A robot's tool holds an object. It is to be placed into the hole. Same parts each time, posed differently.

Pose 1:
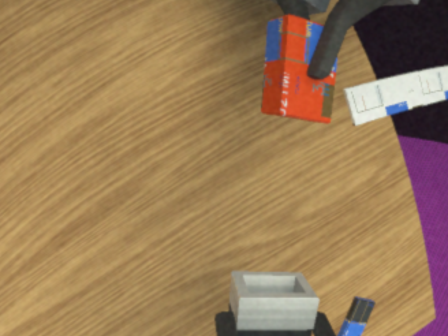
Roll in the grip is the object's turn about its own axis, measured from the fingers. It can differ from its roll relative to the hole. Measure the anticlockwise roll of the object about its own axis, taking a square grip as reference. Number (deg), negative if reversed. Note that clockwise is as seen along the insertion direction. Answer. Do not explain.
-0.2
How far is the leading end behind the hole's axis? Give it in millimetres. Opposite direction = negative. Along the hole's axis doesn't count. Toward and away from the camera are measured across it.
-1.2
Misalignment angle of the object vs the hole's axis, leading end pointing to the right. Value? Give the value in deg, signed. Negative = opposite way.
-2.7
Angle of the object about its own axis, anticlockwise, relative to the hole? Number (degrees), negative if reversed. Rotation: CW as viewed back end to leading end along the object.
16.8
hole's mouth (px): (273, 283)
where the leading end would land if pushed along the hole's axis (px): (278, 285)

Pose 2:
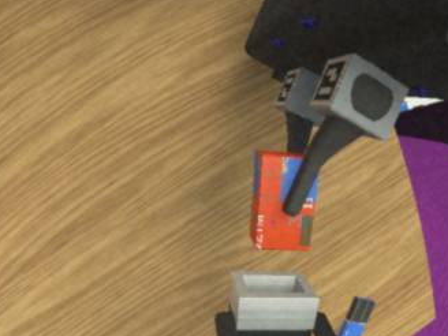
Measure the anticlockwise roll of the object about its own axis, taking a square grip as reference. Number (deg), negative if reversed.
0.0
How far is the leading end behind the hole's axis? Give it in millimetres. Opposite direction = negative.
0.0
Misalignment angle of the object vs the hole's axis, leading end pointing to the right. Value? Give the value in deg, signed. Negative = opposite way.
0.0
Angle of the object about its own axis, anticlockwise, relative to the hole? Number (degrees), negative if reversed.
0.0
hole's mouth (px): (273, 283)
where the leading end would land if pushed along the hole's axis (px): (273, 283)

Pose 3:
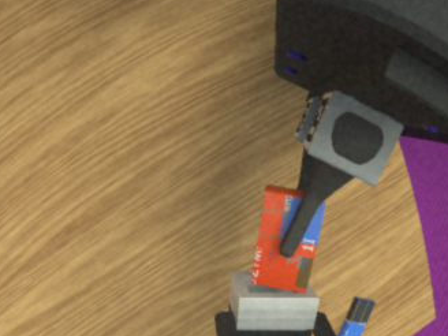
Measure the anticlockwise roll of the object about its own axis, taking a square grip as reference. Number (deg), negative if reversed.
-0.1
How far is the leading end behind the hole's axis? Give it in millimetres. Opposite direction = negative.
-6.6
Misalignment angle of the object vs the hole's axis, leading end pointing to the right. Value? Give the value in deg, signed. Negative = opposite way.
-4.0
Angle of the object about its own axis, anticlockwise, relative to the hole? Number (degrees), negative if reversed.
-13.8
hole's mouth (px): (273, 283)
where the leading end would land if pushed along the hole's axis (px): (276, 292)

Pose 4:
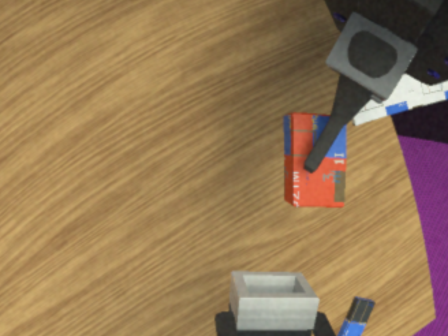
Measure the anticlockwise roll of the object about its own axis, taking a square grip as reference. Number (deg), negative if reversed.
28.0
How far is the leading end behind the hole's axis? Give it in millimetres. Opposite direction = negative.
8.3
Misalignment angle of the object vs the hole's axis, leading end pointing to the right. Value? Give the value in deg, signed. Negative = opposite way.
4.7
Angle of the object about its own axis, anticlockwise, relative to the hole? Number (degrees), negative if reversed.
-0.1
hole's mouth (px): (273, 283)
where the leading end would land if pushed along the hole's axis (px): (302, 279)

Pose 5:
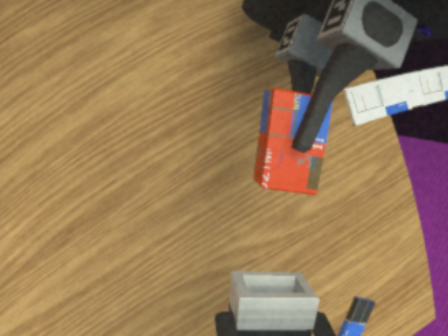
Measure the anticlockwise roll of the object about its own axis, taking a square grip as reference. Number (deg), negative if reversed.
0.1
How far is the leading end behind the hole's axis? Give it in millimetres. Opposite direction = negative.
-0.2
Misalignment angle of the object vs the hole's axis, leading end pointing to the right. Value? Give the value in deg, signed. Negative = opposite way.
-4.3
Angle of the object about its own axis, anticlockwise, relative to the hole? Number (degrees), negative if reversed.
2.2
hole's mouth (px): (273, 283)
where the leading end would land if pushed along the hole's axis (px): (273, 283)

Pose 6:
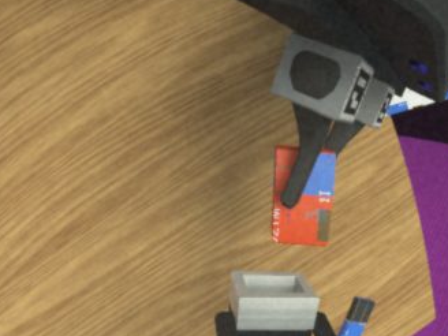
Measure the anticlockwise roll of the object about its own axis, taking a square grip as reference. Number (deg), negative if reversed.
27.9
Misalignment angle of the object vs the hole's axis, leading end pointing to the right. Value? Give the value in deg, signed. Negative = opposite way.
2.1
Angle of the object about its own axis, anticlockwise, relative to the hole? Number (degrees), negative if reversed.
-10.9
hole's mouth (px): (273, 283)
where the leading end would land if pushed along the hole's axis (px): (291, 285)

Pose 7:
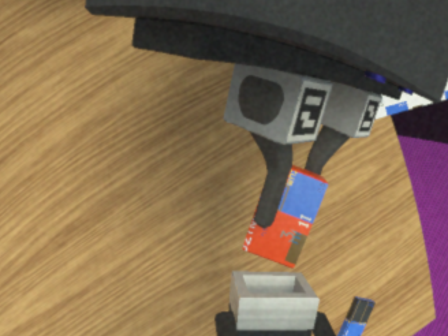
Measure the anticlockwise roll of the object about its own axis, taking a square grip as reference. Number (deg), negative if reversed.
28.8
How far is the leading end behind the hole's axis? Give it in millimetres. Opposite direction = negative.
-0.9
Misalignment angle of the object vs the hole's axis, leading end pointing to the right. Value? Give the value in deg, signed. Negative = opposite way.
-14.3
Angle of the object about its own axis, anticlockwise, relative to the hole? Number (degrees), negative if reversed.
-15.1
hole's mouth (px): (273, 283)
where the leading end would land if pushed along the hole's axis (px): (264, 283)

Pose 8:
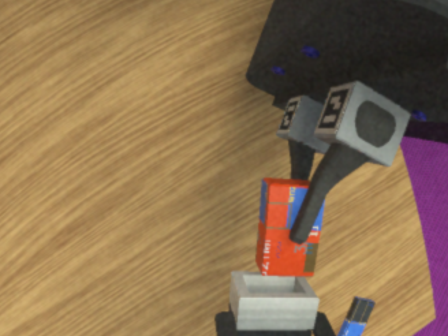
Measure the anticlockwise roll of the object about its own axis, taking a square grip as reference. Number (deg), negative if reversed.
0.0
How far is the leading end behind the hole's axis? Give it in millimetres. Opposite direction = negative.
-0.3
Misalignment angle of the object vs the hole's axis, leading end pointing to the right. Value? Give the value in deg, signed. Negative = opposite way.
0.0
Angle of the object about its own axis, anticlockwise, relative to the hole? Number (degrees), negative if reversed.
0.3
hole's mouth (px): (273, 283)
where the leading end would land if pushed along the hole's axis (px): (281, 285)
